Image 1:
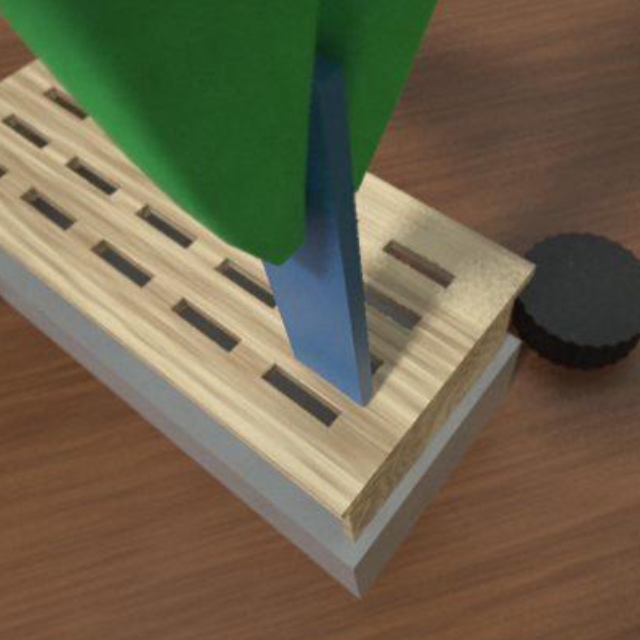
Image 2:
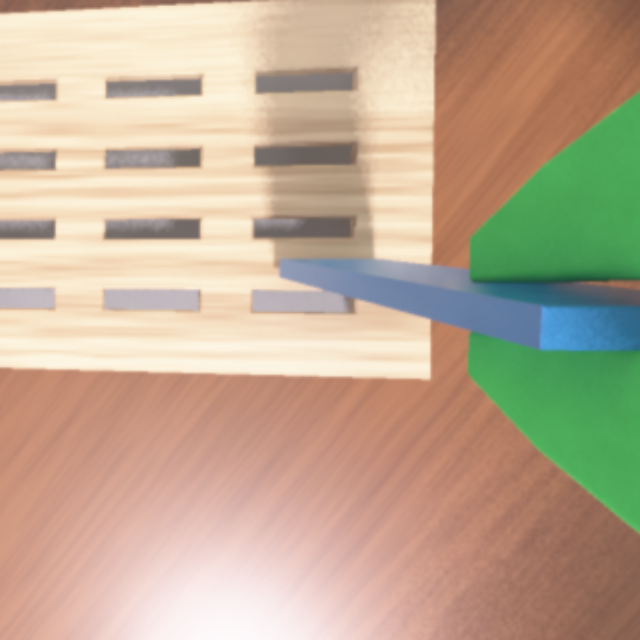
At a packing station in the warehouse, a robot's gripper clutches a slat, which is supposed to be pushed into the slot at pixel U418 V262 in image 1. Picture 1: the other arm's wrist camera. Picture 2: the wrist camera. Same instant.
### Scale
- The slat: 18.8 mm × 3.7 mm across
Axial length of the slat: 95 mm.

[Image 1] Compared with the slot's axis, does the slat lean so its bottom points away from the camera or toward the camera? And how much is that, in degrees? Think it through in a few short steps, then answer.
If it were straight, the slat would be seen about 27° from end-on
It's seen about 21° from end-on
Its rear end leans 27 - 21 = 6° toward the camera, so its bottom points away from the camera
So: away, 6 deg
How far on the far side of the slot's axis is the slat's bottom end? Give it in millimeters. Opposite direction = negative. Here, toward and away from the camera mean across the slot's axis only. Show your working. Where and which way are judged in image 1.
Image 1: bottom at (333, 376), slot at (418, 262)
Image 2: bottom at (329, 268), slot at (306, 80)
Let g be the gap along the axis, d the offset away from image 1's camera, and s the offset to the right in image 1
s ≈ -20.8 mm
In image 1 it looks -25.4 mm out along the axis: 0.58 g + 0.81 d + 0.08 s = -25.4
In image 2 it looks 25.5 mm across the axis (right is positive): -0.97 d + 0.24 s = 25.5
Solving: g = 3.0 mm, d = -31.4 mm
So: -31.4
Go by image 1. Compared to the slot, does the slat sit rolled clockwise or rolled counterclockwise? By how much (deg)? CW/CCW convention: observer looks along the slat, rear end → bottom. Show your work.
Across its bottom, its midline runs from (328, 382) to (339, 369)
Matched to the slot, that would run from (328, 382) to (339, 369)
So it's rolled about 0°
So: 0 deg
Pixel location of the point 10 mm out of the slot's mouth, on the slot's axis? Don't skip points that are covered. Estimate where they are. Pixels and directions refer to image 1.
(419, 237)
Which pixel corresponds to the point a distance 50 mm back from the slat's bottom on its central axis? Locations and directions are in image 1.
(307, 262)
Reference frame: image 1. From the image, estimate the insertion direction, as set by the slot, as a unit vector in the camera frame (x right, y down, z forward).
[0.02, 0.58, 0.82]
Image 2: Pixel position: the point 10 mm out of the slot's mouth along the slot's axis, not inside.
(316, 66)
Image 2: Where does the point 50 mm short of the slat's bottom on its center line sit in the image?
(436, 287)
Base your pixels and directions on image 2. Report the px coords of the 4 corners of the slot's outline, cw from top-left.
(255, 71), (358, 67), (358, 89), (255, 93)
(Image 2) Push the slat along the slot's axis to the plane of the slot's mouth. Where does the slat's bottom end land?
(325, 268)
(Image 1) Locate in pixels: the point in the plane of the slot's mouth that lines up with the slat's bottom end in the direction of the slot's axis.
(334, 382)
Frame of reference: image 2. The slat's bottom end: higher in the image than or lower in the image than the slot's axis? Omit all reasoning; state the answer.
lower
